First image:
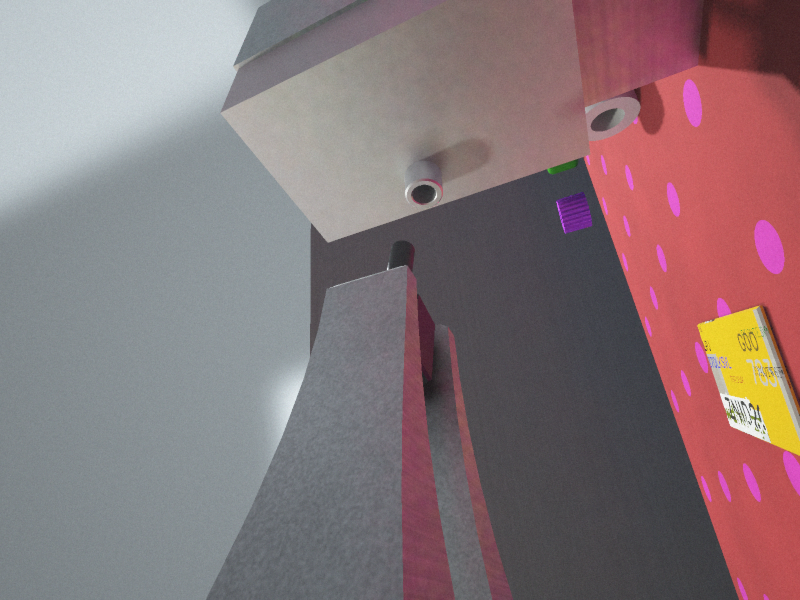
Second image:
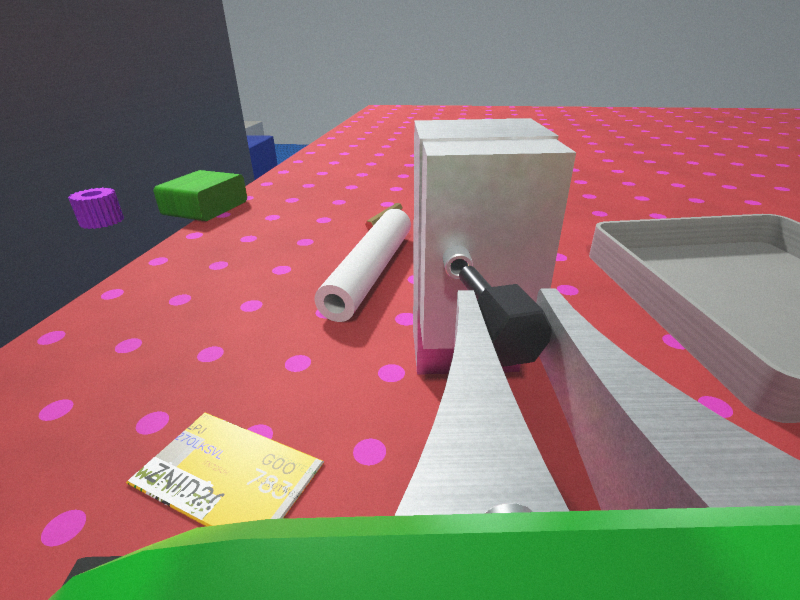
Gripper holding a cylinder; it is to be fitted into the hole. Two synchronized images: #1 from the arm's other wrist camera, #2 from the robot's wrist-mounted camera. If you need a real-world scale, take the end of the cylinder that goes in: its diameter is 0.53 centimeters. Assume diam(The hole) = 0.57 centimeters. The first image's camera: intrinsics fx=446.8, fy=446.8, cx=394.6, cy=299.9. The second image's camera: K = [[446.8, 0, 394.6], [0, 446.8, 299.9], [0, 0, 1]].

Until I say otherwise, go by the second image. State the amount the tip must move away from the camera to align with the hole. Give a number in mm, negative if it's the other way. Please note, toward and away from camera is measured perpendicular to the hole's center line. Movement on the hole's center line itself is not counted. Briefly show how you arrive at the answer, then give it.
The second image: tip at (467, 273), hole at (459, 267)
The first image: tip at (403, 248), hole at (424, 194)
Let g be the gap along the axis, d the offset away from the second image's camera, and s the offset to the right in the second image
s ≈ 1.7 mm
In the second image it looks 2.3 mm out along the axis: 0.48 g + 0.88 d - 0.01 s = 2.3
In the first image it looks 11.2 mm out along the axis: 0.65 g - 0.47 d - 0.6 s = 11.2
Solving: g = 14.8 mm, d = -5.5 mm
Final answer: +5.5
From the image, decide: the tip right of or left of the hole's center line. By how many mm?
right, 1.7 mm
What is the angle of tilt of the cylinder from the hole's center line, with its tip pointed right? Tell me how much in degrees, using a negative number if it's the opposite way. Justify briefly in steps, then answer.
Tip at (467, 273)
30 mm back along its center line: (514, 329)
If it were straight, that would be at (487, 334)
The difference has a component of 27.0 px right
At about 4.48 px/mm, that's 27.0 / 4.48 = 6.0 mm
Its back end leans asin(6.0 / 30) = 12° that way, so its tip points left
Final answer: -12
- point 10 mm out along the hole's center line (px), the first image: (425, 224)
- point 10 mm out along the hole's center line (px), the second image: (463, 282)
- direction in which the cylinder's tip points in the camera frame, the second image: [-0.22, -0.48, 0.85]
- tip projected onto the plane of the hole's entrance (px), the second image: (459, 251)
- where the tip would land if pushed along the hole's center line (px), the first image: (402, 203)
